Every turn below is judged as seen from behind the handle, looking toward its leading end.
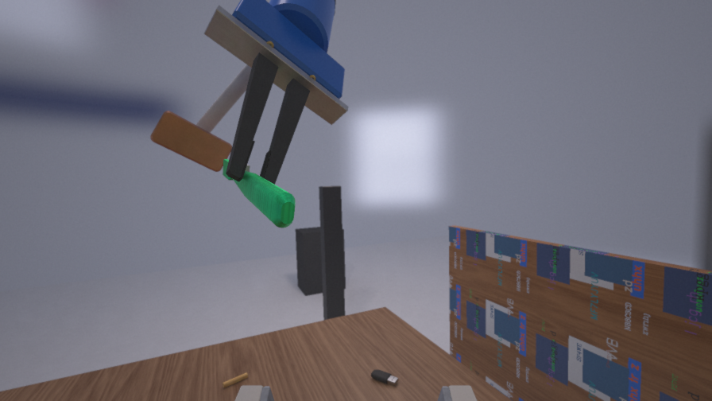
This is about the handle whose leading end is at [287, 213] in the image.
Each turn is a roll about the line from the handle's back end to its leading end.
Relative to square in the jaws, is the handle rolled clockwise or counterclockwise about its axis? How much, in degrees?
clockwise, 24.2°
